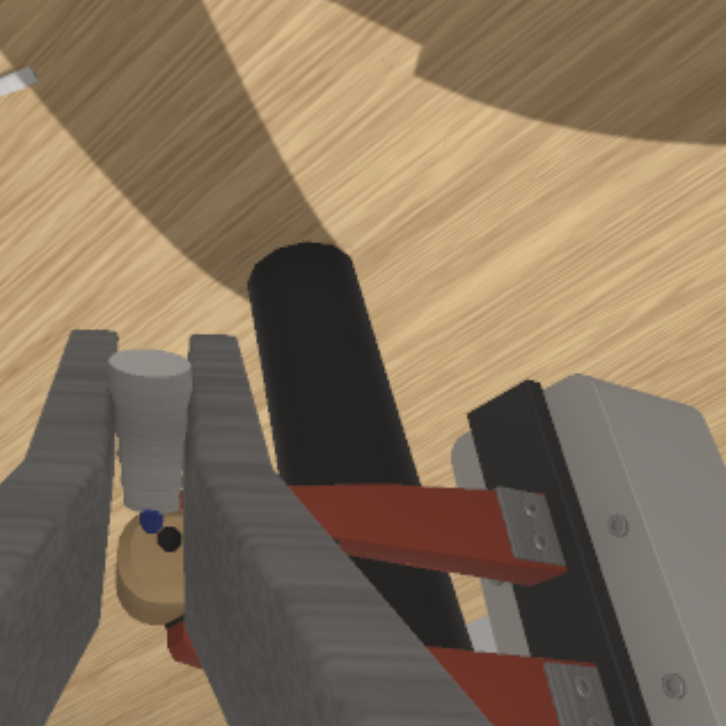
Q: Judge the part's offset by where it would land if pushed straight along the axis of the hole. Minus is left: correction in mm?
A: 3.7 mm

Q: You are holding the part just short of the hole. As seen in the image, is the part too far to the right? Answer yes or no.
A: No

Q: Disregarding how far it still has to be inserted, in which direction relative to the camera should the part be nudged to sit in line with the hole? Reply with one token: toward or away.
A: toward

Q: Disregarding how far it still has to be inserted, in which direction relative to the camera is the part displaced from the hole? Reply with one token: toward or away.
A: away

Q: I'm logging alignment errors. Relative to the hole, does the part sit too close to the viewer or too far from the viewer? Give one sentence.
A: It sits too far from the viewer.

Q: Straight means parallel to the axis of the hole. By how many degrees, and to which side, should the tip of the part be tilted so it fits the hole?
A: 1.5° to the left

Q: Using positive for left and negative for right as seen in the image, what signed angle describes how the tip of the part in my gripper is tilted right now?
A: -1.5°

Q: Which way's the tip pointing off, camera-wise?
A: Away from the camera.
